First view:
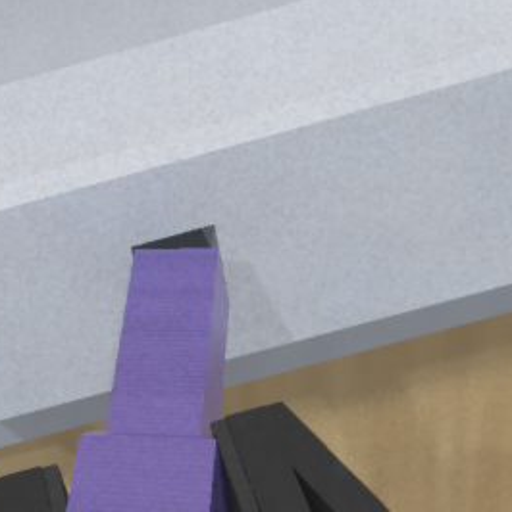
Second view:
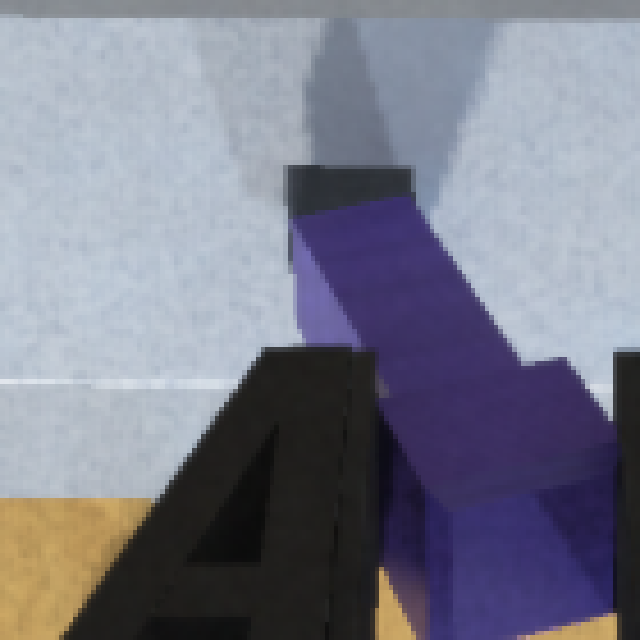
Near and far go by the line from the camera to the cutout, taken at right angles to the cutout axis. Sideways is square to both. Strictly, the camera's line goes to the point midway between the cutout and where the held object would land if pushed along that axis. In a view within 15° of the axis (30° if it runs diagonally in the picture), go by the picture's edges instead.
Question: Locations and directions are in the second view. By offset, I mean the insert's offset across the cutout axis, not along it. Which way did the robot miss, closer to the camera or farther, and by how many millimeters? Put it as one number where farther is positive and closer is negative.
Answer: +1 mm

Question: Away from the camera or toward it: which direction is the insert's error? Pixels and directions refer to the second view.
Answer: Away from the camera.

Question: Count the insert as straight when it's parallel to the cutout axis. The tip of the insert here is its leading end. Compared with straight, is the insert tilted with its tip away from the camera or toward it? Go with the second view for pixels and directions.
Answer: It's tilted with its tip away from the camera.

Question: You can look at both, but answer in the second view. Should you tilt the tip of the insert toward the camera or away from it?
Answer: toward

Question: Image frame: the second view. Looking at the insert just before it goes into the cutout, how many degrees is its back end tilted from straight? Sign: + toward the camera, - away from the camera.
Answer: +5°

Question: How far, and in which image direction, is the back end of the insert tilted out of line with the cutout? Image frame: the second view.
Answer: 21° to the right
